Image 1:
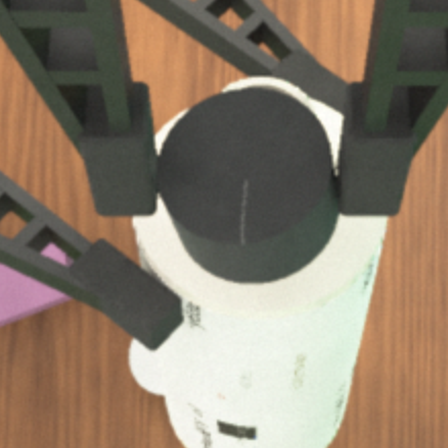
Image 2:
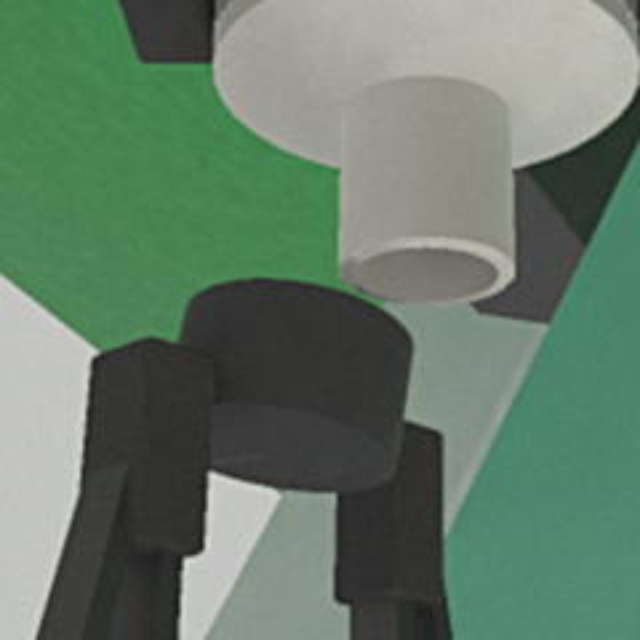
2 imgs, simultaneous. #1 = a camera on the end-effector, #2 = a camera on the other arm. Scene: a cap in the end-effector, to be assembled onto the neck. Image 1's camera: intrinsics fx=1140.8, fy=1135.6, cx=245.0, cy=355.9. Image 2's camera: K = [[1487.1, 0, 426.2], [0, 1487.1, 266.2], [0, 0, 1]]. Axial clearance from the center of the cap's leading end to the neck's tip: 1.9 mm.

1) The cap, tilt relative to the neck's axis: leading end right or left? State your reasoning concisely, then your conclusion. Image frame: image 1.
Leading end at (257,210)
10 mm back along its center line: (246,173)
If it were straight, that would be at (257,170)
The difference has a component of 11.5 px left
At about 7.72 px/mm, that's 11.5 / 7.72 = 1.5 mm
Its tail end leans asin(1.5 / 10) = 9° that way, so its leading end points right
So: right
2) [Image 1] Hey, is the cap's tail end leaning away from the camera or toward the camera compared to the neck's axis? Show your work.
Leading end at (257,210)
10 mm back along its center line: (246,173)
If it were straight, that would be at (257,170)
The difference has a component of 3.0 px toward the camera
At about 6.57 px/mm, that's 3.0 / 6.57 = 0.5 mm
Its tail end leans asin(0.5 / 10) = 3° that way, so its leading end points away from the camera
So: toward
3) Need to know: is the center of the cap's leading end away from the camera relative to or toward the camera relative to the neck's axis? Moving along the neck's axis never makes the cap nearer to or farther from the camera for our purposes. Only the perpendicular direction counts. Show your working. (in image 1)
Image 1: leading end at (257,210), neck at (261,122)
Image 2: leading end at (299,330), neck at (426,275)
Let g be the gap along the axis, d the offset away from image 1's camera, and s the offset to the right in image 1
s ≈ -0.4 mm
In image 1 it looks -11.9 mm out along the axis: 0.57 g + 0.82 d = -11.9
In image 2 it looks 5.4 mm out along the axis: 0.93 g - 0.24 d + 0.29 s = 5.4
Solving: g = 1.9 mm, d = -15.8 mm
So: toward
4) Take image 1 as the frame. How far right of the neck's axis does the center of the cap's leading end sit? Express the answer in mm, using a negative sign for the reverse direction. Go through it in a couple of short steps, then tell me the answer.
Leading end at (257,210), neck at (261,122)
Gap along the axis ≈ 1.9 mm
Pushed straight on, it lands at (257,216)
Its miss has a component of 2.7 px left
Scale that way ≈ 7.05 px/mm
Offset = 2.7 / 7.05 = 0.4 mm
So: -0.4
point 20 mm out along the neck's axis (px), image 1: (263,31)
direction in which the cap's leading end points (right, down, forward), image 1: [0.15, 0.35, 0.92]
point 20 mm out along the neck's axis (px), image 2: (426,487)
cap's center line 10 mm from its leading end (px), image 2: (282,425)
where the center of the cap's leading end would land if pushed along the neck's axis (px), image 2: (300,312)
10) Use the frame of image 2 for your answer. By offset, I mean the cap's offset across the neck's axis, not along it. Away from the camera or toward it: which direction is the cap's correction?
Toward the camera.
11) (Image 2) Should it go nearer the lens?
Yes
